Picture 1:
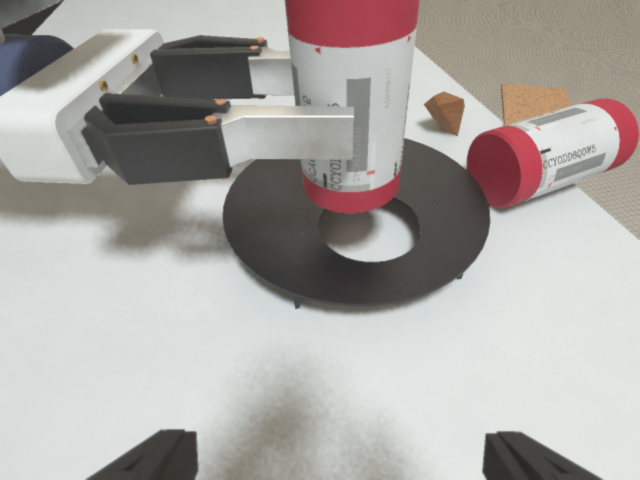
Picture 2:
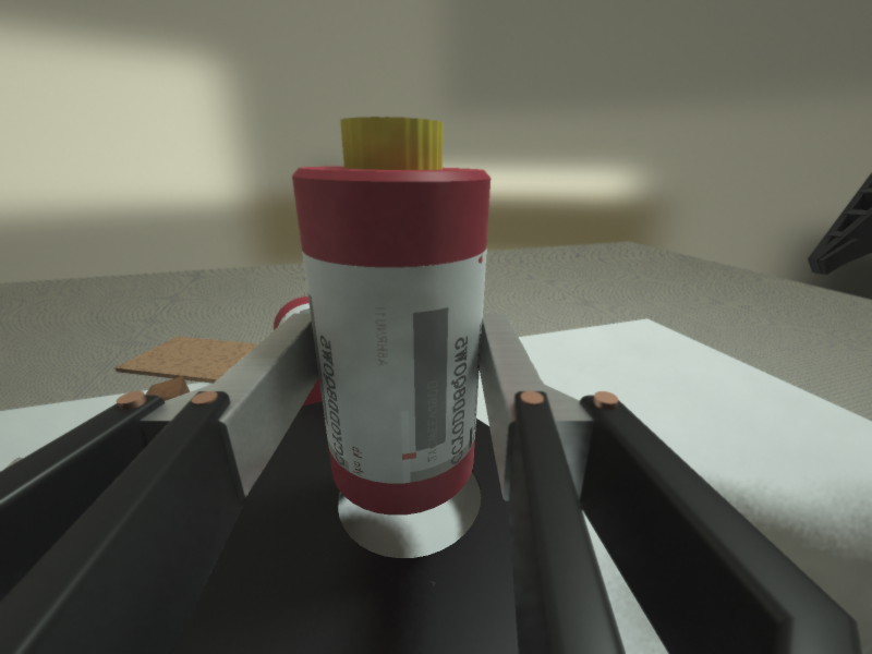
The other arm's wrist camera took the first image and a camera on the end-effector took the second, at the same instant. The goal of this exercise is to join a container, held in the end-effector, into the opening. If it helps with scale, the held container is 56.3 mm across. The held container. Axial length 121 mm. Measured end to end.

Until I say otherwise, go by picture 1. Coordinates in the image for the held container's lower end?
[350, 184]
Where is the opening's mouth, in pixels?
[369, 223]
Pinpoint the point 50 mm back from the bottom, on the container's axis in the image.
[351, 105]
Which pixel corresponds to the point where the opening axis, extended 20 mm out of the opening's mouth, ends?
[370, 199]
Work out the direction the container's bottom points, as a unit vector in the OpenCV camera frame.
[0.05, 0.70, 0.71]
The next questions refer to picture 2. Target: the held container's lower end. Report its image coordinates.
[404, 458]
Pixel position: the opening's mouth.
[410, 490]
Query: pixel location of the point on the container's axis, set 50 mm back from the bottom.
[400, 349]
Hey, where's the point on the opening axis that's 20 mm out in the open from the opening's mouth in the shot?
[409, 457]
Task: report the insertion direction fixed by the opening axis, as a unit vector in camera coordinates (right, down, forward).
[0.00, 0.92, 0.39]
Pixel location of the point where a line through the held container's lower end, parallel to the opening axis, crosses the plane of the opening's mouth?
[406, 513]
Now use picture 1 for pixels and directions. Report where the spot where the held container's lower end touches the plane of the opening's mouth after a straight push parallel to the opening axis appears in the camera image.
[349, 222]
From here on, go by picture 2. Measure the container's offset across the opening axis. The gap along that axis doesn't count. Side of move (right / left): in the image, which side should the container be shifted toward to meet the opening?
Right
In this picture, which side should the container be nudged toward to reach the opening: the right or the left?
It should be nudged toward the right.
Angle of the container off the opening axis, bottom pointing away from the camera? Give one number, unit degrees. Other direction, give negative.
+1
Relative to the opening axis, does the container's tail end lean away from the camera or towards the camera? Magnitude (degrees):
towards, 1°
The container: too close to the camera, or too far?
Too close
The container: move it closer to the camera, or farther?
Farther
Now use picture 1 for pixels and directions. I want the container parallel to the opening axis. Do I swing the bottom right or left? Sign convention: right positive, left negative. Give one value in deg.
-1
